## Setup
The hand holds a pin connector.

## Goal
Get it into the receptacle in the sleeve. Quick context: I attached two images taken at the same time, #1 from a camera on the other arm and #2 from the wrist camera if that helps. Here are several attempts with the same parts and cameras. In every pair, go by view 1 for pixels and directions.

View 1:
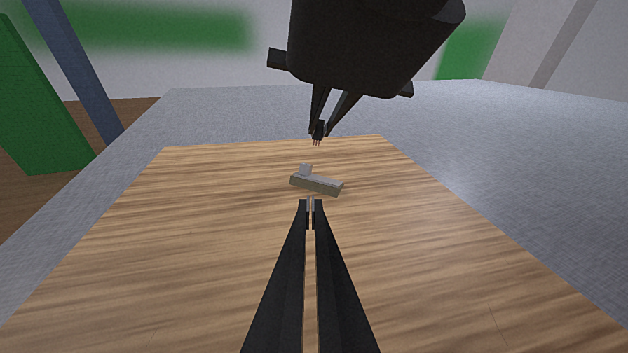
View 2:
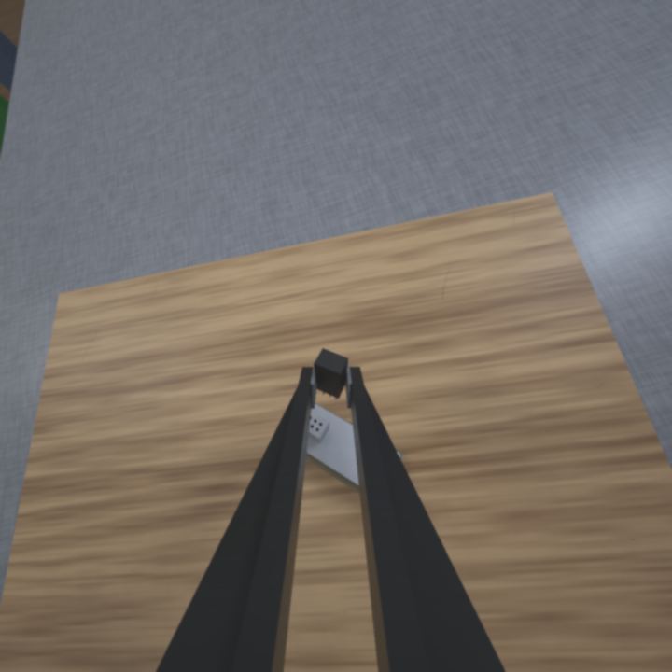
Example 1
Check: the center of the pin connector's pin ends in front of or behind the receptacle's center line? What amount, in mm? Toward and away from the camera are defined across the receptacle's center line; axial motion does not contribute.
Behind, 9 mm

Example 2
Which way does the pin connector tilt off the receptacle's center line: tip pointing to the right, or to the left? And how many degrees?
0°

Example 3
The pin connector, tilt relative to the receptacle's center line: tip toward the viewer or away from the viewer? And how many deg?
0°

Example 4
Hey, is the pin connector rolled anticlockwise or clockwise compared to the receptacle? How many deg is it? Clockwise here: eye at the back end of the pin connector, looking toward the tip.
Anticlockwise, 6°

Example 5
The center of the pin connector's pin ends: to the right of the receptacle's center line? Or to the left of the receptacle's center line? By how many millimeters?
Right, 8 mm

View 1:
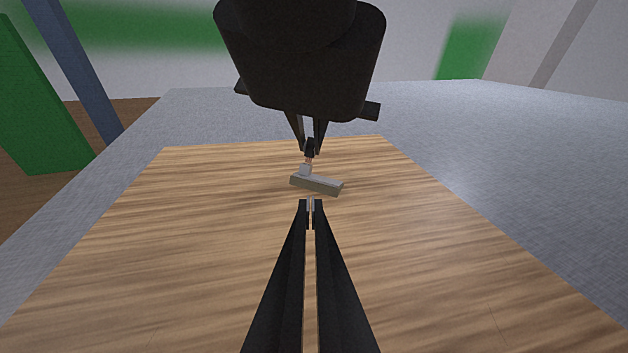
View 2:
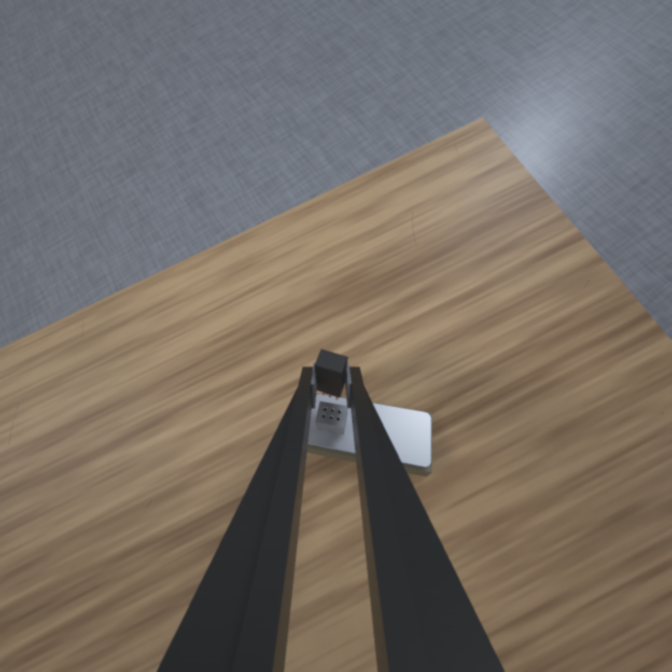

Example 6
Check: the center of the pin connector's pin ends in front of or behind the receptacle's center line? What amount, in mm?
Behind, 10 mm

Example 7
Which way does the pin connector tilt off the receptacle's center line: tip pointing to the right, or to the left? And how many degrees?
Left, 2°

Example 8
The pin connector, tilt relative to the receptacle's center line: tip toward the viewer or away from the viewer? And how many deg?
Away, 1°

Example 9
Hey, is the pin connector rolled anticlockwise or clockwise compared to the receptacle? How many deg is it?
Clockwise, 7°

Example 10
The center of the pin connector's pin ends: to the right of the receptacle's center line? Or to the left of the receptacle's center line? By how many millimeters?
Right, 2 mm

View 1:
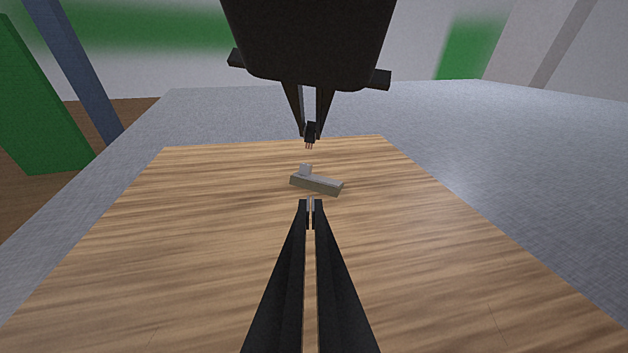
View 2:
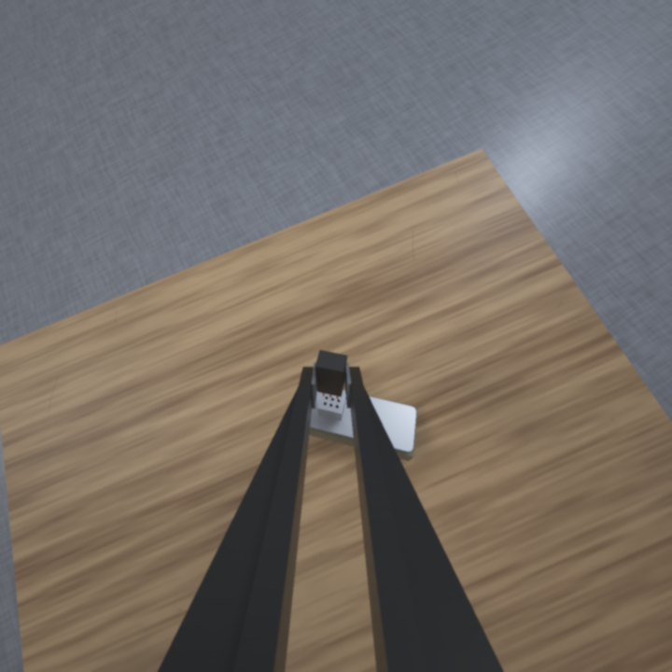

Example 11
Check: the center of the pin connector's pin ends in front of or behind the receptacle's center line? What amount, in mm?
In front, 3 mm

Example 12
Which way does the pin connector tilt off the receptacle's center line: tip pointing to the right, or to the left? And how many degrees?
0°

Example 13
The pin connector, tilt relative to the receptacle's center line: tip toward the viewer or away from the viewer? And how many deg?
0°

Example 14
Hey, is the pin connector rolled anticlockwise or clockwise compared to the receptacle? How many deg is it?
Anticlockwise, 1°

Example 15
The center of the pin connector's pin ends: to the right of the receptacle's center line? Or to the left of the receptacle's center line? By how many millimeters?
Left, 1 mm
